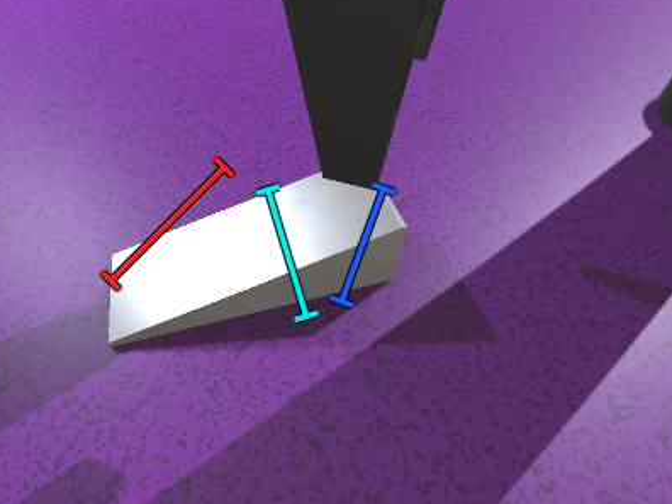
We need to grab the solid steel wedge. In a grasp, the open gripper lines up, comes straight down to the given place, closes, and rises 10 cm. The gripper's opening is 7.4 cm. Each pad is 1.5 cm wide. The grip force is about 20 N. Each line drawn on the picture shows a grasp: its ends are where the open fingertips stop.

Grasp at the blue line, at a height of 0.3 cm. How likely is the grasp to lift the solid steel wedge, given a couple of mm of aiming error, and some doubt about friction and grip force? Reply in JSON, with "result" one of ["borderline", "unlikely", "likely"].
{"result": "unlikely"}
